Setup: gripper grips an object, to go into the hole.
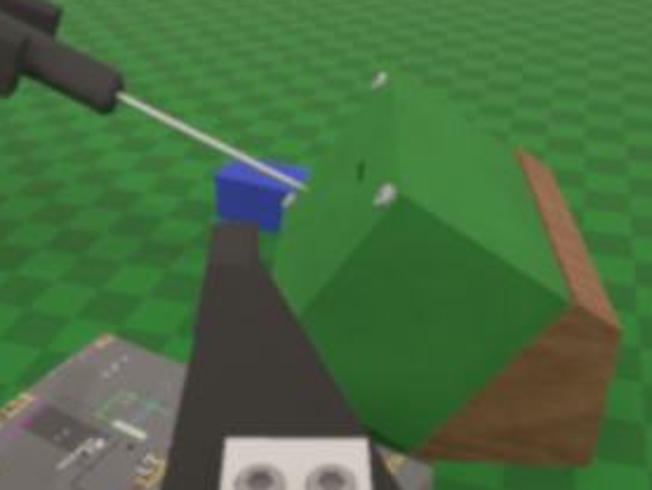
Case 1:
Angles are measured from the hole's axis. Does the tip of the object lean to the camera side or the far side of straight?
It leans to the camera side, by 3.0°.
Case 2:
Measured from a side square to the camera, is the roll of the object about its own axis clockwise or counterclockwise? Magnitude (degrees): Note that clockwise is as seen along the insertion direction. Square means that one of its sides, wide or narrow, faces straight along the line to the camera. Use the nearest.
Unclear from this view: somewhere between 1.0 deg counterclockwise and 33.0 deg counterclockwise. A closer look or another angle would help.
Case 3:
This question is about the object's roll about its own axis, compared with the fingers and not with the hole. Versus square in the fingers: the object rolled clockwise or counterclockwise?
Counterclockwise
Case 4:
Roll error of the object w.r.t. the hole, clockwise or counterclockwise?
Counterclockwise
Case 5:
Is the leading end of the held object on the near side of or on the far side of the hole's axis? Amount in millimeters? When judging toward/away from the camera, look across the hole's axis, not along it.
Unclear from this view: probably between 4.0 mm to the far side and 17.0 mm to the far side. I'd look again from closer, or from another side.
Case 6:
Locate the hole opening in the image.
[360, 172]
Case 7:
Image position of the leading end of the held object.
[304, 190]
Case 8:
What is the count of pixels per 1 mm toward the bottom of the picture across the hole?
3.3
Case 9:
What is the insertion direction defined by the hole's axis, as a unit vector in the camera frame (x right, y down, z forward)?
[0.83, 0.50, 0.24]
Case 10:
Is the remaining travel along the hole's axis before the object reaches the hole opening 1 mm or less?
No
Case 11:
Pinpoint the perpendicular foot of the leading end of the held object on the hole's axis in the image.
[332, 154]
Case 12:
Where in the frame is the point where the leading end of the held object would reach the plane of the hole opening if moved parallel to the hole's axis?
[331, 207]
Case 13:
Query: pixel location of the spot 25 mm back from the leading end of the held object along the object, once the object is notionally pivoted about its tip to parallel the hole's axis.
[236, 147]
